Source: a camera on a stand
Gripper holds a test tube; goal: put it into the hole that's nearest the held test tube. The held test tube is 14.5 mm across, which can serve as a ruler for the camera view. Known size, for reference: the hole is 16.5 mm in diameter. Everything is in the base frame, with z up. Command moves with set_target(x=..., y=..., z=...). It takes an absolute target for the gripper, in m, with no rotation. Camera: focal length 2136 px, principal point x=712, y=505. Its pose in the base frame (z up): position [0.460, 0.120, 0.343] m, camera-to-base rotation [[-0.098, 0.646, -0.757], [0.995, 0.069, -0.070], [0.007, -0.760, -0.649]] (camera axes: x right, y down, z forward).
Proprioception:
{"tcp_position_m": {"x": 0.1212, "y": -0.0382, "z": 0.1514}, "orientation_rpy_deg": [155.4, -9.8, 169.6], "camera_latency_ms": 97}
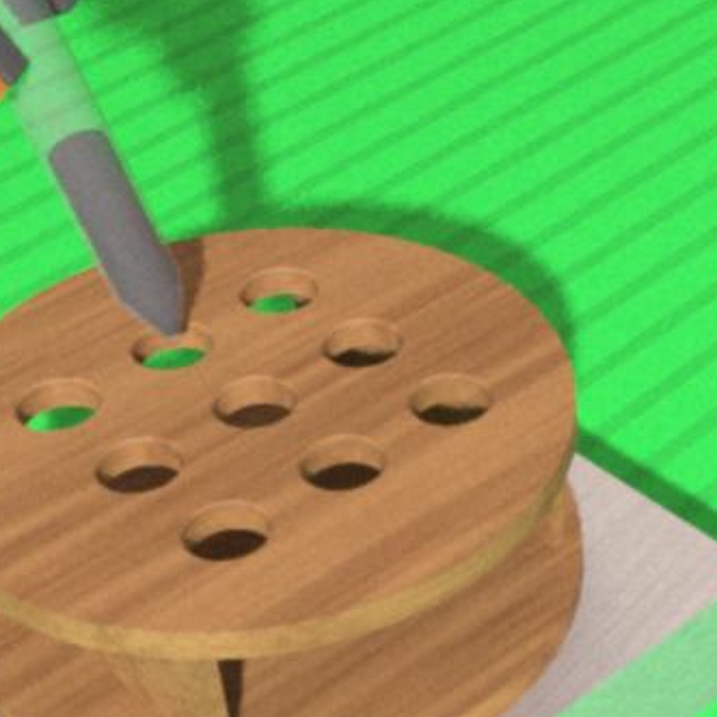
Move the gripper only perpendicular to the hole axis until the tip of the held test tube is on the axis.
set_target(x=0.1210, y=-0.0390, z=0.1514)
